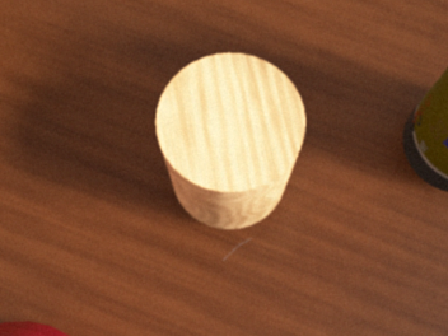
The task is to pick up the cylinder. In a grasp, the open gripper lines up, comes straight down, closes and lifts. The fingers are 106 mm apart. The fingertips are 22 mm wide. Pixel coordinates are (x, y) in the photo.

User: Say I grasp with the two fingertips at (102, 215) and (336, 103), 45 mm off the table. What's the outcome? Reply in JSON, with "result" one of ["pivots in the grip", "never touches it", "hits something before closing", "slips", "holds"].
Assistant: {"result": "holds"}
